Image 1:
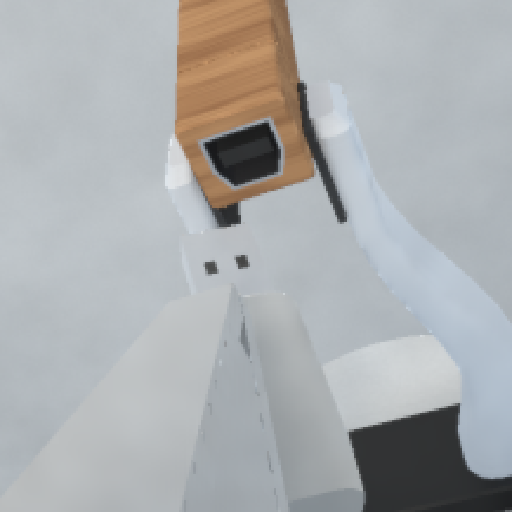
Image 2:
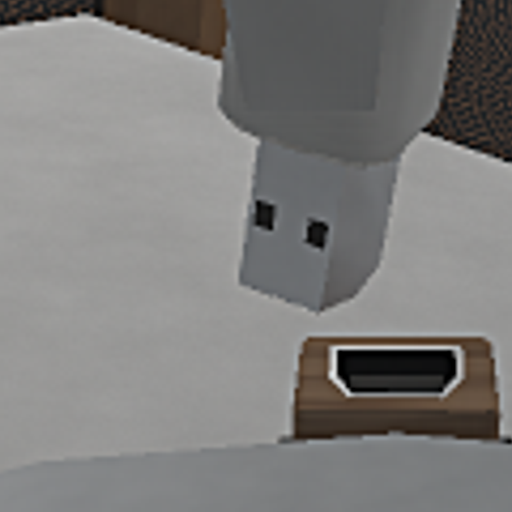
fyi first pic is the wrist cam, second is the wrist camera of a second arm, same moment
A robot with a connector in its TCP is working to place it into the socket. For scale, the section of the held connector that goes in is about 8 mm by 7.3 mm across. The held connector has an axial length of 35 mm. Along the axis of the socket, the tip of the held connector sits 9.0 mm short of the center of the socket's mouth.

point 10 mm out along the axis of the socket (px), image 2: x=396, y=234
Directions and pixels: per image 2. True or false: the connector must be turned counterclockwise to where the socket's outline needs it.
True
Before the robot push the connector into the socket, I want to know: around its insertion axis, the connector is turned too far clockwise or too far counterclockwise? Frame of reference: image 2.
Too far clockwise
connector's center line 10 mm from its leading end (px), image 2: x=324, y=139
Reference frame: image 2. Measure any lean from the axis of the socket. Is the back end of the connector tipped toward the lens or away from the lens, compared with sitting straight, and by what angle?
Toward the lens, 12°
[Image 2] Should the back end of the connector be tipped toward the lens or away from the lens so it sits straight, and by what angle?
Away from the lens, 12°
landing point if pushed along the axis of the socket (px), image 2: x=303, y=402
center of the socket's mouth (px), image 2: x=396, y=371
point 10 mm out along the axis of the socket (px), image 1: x=249, y=208
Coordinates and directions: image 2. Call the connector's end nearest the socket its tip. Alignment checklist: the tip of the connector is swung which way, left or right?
left
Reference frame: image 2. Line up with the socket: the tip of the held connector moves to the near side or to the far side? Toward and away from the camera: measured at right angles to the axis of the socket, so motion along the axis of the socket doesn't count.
far side
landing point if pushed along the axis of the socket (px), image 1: x=213, y=201
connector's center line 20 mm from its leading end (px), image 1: x=262, y=391
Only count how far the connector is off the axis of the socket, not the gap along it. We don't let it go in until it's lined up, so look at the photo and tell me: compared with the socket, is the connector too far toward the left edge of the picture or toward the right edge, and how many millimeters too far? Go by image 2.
Toward the left edge, 6.3 mm
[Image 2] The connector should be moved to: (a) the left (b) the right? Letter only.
b
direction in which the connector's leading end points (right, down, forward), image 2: [-0.17, 0.84, 0.52]
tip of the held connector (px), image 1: x=214, y=249
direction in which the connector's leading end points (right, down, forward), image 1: [-0.24, -0.70, 0.68]
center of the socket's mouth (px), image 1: x=246, y=156
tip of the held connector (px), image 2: x=301, y=274
